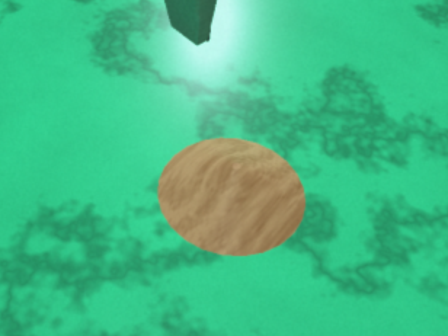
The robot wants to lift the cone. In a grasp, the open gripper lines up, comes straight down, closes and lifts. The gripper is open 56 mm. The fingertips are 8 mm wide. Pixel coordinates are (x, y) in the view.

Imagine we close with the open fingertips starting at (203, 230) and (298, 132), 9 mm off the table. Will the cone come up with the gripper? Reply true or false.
false
